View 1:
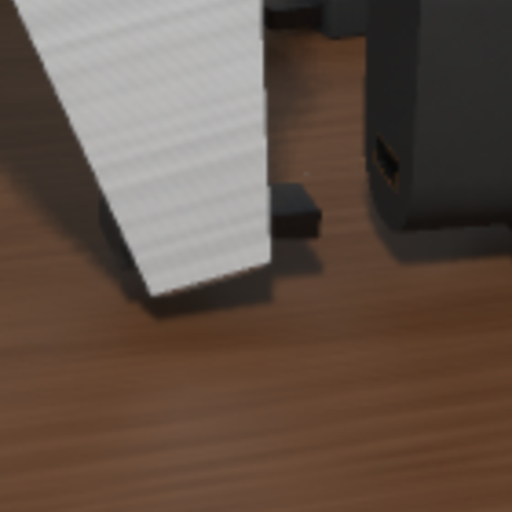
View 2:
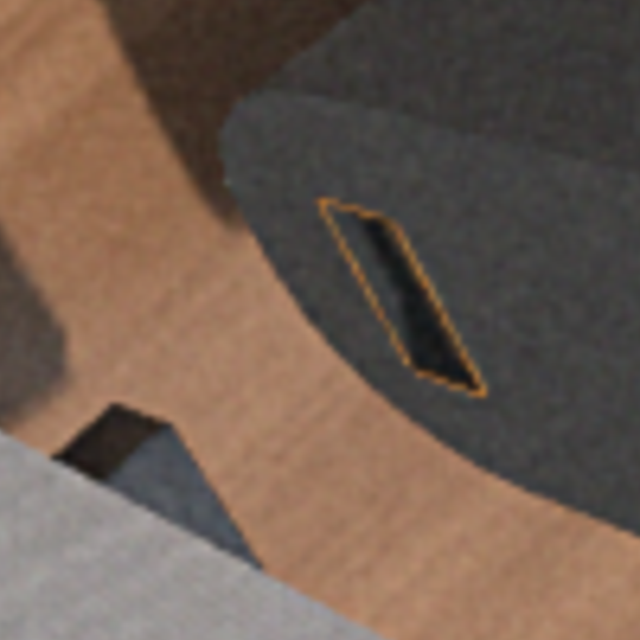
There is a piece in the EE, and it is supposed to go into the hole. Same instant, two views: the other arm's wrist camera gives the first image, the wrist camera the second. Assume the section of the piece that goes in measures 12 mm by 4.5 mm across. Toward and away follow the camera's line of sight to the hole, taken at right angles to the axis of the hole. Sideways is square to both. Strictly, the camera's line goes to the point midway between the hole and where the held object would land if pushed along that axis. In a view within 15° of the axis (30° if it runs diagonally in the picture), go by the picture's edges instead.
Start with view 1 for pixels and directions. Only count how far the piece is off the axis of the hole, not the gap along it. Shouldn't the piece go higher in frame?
Yes
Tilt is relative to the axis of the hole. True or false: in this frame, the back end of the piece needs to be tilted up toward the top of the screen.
False
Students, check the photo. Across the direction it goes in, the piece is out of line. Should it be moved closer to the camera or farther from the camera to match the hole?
Farther
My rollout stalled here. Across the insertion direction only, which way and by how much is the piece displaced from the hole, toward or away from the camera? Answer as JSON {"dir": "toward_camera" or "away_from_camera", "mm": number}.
{"dir": "toward_camera", "mm": 3.1}
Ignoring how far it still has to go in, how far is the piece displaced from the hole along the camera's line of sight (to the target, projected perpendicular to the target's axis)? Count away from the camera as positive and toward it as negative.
-3.1 mm
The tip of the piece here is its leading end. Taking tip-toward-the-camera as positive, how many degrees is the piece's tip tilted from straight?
-2.9 degrees
